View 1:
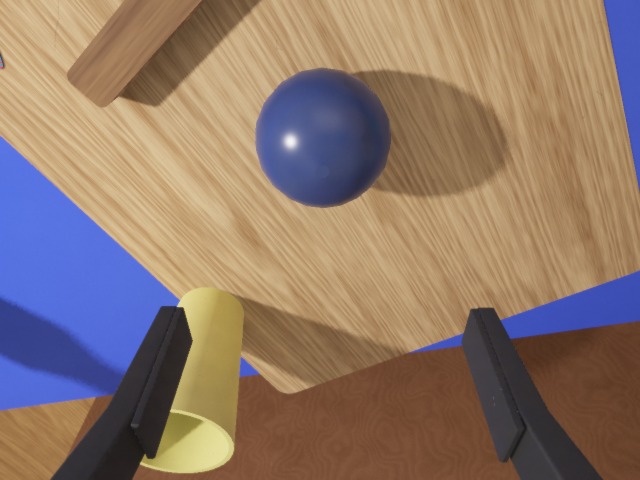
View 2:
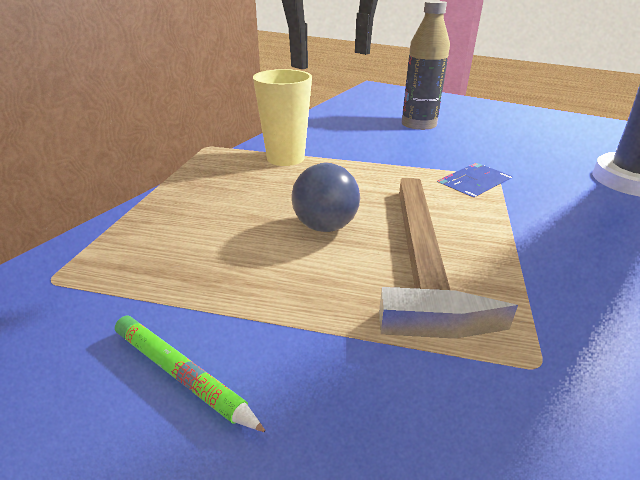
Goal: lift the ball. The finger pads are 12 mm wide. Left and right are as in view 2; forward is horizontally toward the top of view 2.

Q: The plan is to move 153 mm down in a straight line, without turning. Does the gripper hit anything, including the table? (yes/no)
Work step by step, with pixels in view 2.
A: Path of the gripper's tip: (332, 60) to (329, 221)
Height above the table: 163 mm to 10 mm
After 122 mm, a finger hits the ball at (348, 180).
Answer: yes
